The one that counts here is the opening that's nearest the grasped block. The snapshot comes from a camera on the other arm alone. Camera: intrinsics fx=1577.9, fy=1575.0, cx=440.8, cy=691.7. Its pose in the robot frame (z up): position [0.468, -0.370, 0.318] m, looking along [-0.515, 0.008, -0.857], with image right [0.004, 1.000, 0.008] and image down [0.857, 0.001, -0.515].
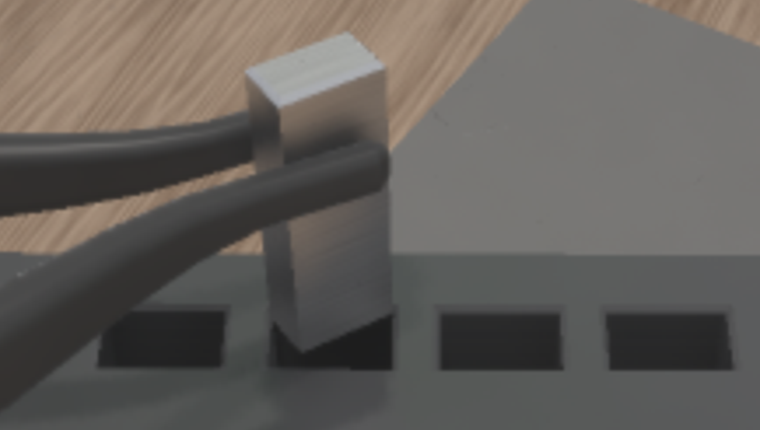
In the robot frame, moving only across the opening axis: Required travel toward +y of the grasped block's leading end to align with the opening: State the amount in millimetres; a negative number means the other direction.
-0.3
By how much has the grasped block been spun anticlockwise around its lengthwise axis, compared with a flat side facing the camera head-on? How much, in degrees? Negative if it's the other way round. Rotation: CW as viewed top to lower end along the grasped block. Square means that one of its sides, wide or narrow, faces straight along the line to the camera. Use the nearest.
28.1
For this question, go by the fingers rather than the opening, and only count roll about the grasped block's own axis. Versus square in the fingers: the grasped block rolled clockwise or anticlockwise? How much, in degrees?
3.7 deg anticlockwise
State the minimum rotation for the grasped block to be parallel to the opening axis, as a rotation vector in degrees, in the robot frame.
[0, 3, 0]
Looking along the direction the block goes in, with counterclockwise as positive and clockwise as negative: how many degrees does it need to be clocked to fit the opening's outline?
-32.8°
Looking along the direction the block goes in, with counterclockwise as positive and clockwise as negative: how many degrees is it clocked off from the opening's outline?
32.8°
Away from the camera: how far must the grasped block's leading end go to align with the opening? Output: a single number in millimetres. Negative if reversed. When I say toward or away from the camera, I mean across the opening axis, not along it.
0.0
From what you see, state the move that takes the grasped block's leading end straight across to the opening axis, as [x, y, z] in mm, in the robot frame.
[0.0, -0.3, 0.0]
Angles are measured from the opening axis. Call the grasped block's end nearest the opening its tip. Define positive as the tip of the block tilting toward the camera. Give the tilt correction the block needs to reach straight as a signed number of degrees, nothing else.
-3.3
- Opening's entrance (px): (330, 336)
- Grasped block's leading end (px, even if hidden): (331, 319)
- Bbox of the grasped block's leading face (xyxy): [278, 287, 385, 351]
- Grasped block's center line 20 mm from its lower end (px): (324, 204)
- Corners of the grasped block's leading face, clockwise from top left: (278, 322), (359, 287), (385, 315), (303, 351)
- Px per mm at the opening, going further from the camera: 5.1
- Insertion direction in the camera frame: [-0.01, 0.52, 0.86]
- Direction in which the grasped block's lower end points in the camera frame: [-0.01, 0.56, 0.83]
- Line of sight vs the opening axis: 43.8 deg
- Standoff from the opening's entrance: 3.4 mm
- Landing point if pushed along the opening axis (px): (333, 336)
